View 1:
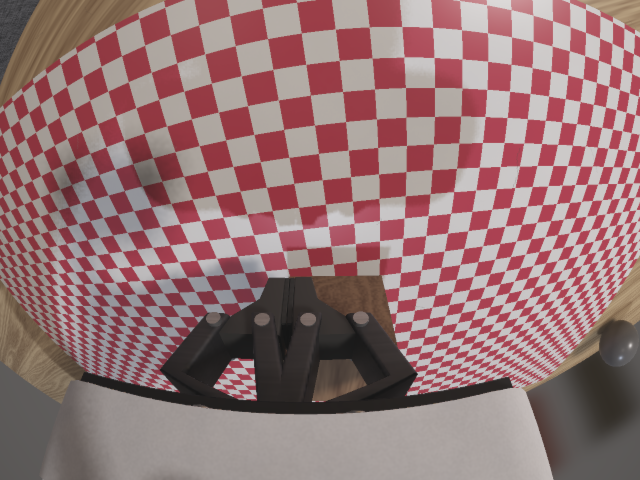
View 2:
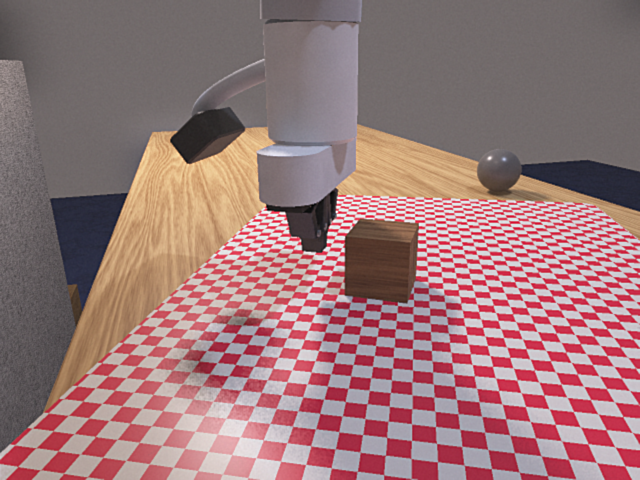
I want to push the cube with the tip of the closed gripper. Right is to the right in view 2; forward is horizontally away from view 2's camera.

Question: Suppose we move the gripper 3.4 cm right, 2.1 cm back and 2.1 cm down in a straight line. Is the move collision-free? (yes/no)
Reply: no
